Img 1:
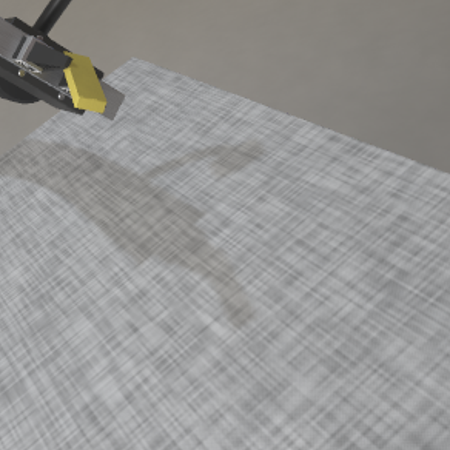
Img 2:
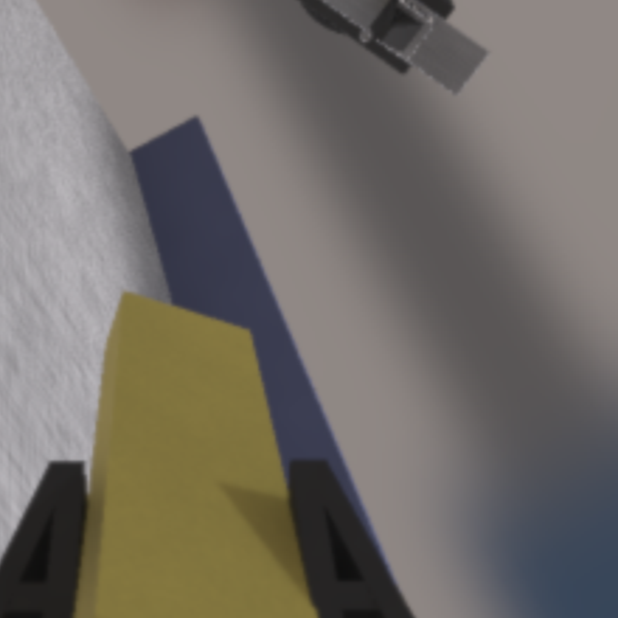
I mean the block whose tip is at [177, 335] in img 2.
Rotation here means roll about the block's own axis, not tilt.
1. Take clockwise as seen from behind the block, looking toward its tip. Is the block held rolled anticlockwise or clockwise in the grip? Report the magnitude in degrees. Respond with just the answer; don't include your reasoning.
18.5 degrees clockwise

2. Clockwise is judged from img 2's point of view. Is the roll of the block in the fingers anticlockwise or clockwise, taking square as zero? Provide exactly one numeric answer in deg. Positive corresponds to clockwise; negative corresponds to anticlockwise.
18.5

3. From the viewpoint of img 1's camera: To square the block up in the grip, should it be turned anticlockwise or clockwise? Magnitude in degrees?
18.5 degrees clockwise

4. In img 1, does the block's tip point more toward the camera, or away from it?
Toward

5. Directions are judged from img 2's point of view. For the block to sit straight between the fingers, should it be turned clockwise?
No
